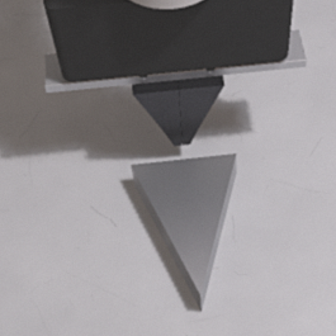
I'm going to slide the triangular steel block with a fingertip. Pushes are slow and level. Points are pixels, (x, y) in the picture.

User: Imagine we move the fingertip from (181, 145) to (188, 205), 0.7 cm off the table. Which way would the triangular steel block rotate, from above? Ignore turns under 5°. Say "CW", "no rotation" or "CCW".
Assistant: no rotation
